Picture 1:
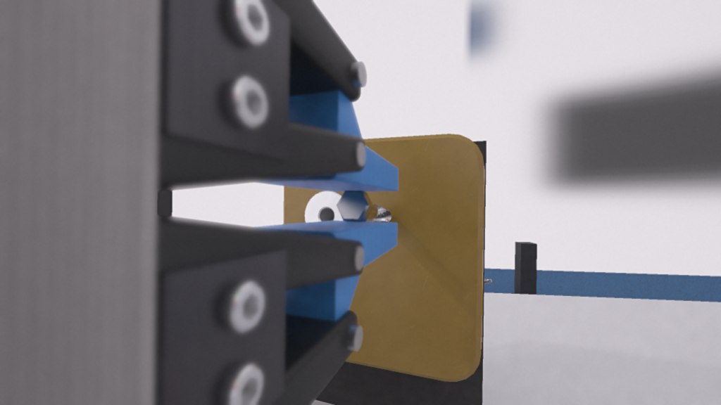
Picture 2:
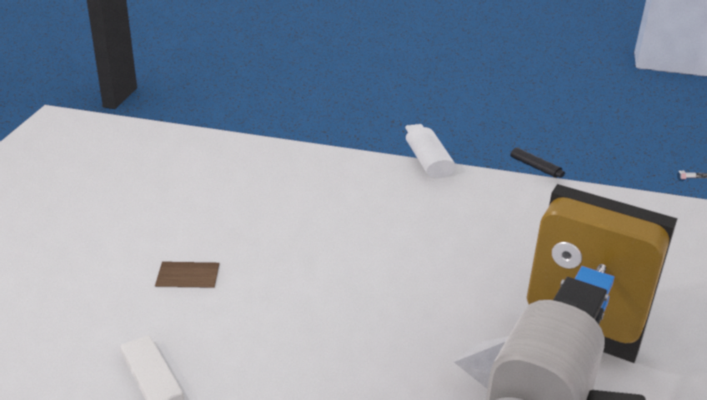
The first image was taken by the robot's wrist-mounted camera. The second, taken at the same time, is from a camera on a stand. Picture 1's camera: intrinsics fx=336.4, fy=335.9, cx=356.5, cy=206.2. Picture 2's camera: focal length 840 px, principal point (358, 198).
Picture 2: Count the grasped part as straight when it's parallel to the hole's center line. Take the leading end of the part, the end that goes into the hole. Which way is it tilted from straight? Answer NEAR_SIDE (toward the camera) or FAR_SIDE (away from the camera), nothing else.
FAR_SIDE

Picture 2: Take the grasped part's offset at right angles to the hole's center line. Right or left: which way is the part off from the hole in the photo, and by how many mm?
Right, 25.3 mm
